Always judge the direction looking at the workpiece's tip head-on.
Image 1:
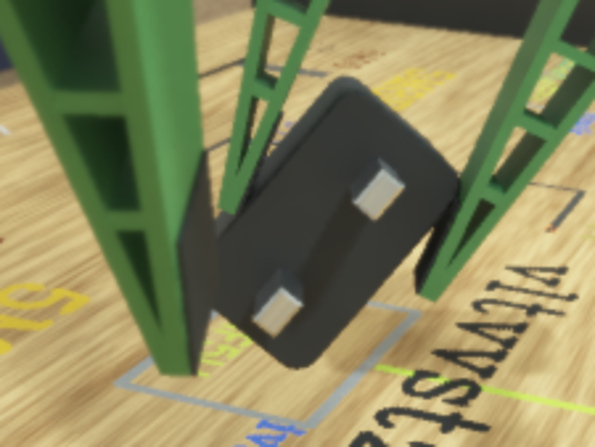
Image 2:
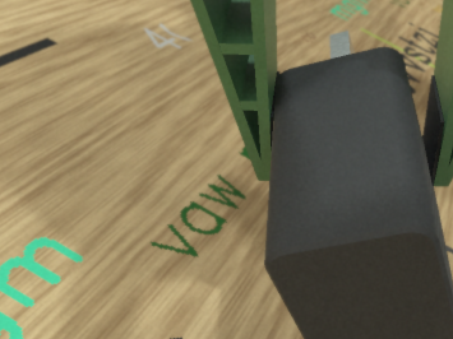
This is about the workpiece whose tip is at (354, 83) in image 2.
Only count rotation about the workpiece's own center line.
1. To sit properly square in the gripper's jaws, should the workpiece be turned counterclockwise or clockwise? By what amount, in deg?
Counterclockwise, 16.5°
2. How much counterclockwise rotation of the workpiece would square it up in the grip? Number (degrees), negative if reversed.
16.5
